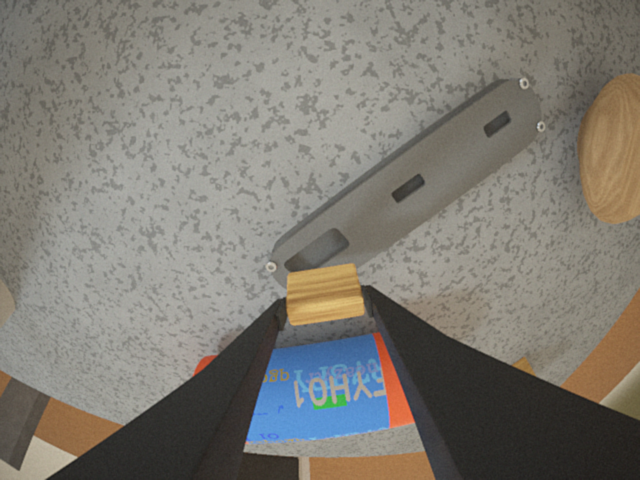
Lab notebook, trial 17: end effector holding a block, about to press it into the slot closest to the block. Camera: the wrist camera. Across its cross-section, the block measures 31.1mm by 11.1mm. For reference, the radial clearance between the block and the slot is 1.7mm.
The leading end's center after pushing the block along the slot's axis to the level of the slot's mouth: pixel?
(320, 258)
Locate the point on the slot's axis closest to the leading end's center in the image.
(317, 274)
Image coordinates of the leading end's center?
(322, 277)
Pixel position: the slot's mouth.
(316, 254)
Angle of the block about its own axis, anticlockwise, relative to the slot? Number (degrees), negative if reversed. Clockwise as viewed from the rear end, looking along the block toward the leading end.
-30
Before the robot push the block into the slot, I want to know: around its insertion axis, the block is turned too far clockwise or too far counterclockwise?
Too far clockwise
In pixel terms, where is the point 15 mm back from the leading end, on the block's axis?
(324, 298)
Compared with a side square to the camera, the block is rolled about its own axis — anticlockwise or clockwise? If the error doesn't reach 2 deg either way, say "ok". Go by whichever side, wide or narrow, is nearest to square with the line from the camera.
anticlockwise
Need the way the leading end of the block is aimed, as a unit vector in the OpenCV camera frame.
[-0.06, -0.51, 0.86]
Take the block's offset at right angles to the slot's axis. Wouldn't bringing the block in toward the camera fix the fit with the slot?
Yes
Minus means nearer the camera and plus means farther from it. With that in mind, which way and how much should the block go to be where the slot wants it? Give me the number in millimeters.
-2.2 mm
